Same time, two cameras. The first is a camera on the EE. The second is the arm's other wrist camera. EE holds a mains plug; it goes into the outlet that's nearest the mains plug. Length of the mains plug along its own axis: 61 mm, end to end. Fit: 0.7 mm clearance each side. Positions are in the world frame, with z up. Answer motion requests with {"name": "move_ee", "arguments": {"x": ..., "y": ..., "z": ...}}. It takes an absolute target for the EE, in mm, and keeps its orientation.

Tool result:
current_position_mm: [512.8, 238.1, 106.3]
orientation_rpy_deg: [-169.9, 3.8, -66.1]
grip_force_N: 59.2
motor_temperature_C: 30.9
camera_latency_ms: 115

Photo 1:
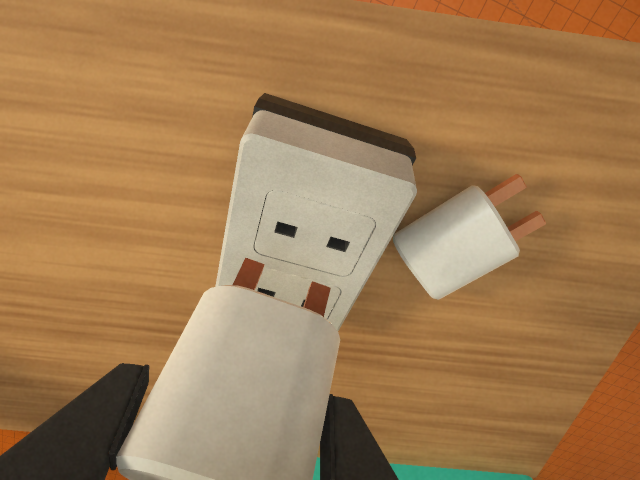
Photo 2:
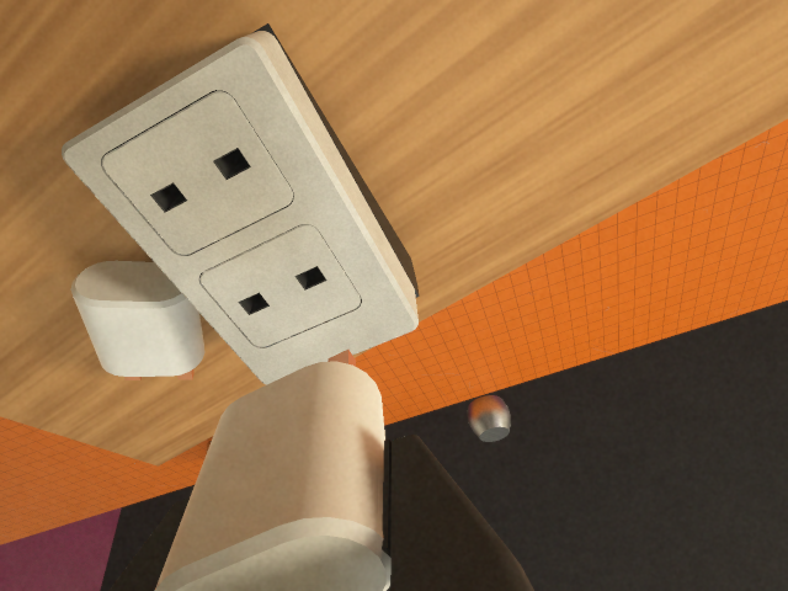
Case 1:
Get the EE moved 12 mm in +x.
{"name": "move_ee", "arguments": {"x": 524.8, "y": 238.1, "z": 106.3}}
